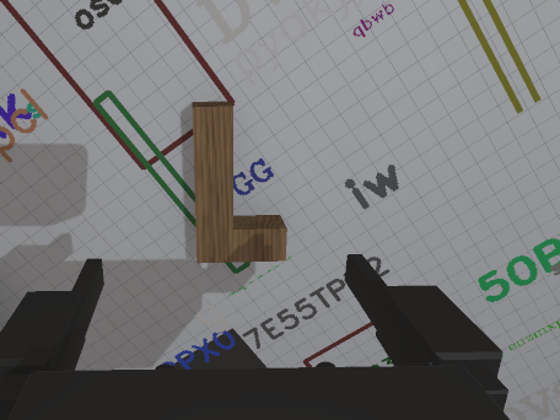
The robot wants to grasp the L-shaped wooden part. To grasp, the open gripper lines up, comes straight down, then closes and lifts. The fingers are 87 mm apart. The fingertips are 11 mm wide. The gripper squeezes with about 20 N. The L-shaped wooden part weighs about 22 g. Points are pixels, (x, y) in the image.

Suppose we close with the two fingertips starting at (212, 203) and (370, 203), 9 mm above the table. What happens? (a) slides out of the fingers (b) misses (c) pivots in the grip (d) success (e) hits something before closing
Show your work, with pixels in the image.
Way in: a finger hits the L-shaped wooden part at (205, 200).
Answer: e
